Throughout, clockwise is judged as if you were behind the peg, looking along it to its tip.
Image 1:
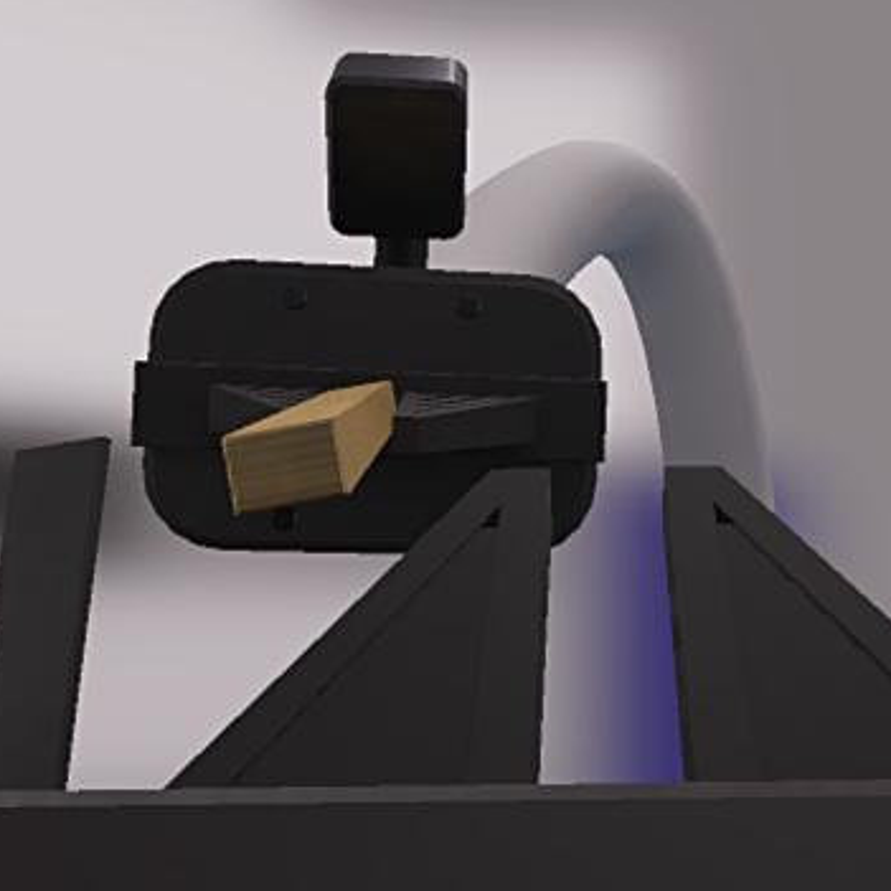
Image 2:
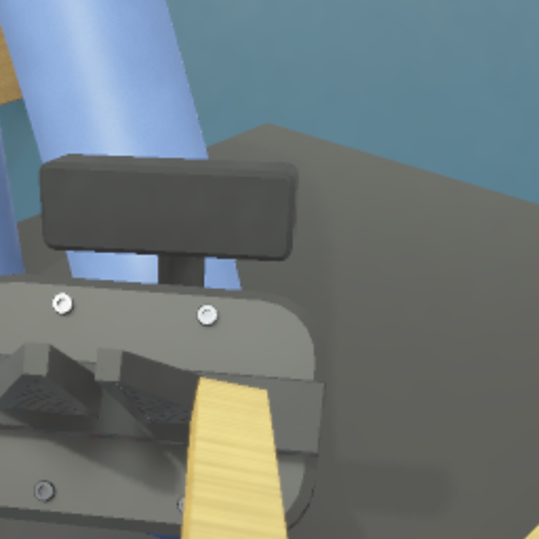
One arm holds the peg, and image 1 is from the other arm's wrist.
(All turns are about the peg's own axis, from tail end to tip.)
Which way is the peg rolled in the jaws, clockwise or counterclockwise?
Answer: clockwise

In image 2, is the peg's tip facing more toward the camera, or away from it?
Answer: away

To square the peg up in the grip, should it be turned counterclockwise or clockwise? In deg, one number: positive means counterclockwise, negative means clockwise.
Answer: 13
